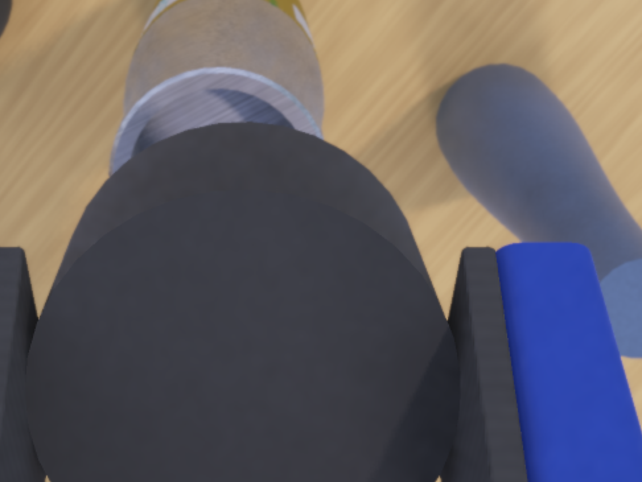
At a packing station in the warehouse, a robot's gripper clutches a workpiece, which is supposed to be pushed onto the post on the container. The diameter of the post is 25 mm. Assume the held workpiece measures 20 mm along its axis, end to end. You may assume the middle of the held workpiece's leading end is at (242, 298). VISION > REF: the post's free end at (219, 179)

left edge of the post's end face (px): (112, 179)
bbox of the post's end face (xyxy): [113, 73, 325, 279]
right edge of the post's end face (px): (325, 179)
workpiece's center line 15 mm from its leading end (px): (242, 369)
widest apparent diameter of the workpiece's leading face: 360 px
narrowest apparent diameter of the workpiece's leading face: 338 px
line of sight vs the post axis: 15°
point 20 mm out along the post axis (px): (215, 230)
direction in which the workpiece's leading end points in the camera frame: [0.00, -0.35, 0.94]

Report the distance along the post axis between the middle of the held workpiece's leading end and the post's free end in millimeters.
Hard to tell when looking along the axis: about 35 to 52 mm. A look from the side would settle it.
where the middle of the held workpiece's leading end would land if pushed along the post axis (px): (242, 165)
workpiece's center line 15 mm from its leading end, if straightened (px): (242, 369)

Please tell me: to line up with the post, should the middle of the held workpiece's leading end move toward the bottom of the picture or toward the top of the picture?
down

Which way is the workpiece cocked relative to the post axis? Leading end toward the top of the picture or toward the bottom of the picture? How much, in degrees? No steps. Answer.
0°
